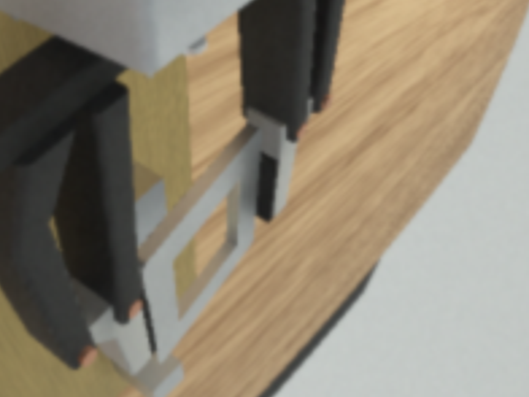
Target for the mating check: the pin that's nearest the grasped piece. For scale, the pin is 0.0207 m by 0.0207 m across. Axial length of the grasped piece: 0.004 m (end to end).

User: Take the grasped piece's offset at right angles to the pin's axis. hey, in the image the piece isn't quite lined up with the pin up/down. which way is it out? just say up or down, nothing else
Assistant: up
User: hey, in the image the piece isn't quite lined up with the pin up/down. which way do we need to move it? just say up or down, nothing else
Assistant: down
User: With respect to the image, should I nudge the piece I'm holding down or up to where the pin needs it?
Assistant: down
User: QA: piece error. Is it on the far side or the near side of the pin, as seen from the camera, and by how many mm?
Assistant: Near side, 5 mm
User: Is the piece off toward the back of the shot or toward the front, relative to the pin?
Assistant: Toward the front
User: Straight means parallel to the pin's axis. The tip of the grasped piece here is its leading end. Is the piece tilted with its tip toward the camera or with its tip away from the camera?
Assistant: It's tilted 3° with its tip toward the camera.
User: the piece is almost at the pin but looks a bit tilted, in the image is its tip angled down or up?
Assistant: its tip is angled down.
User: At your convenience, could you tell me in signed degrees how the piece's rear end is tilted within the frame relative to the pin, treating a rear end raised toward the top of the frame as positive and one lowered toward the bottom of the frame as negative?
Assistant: +6°
